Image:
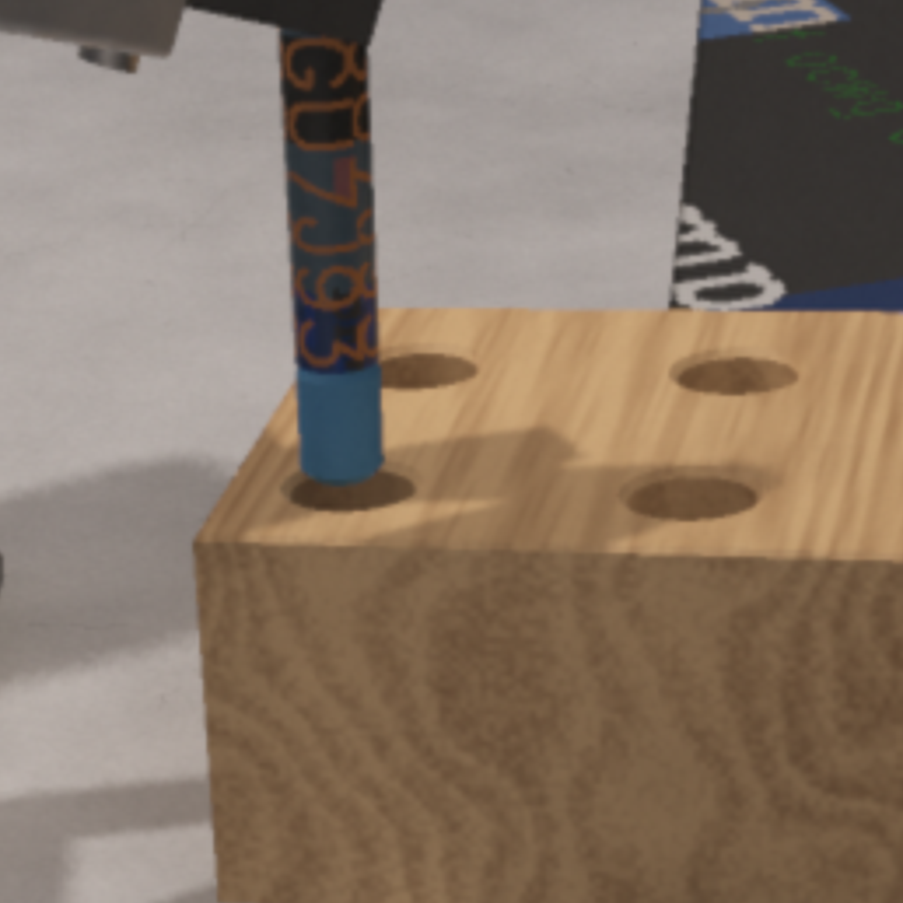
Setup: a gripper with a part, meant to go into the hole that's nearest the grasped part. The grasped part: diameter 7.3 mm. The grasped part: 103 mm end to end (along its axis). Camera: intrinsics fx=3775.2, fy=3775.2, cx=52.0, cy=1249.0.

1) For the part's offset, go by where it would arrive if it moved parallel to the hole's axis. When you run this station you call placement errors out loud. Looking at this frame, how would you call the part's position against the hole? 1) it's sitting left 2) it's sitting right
1
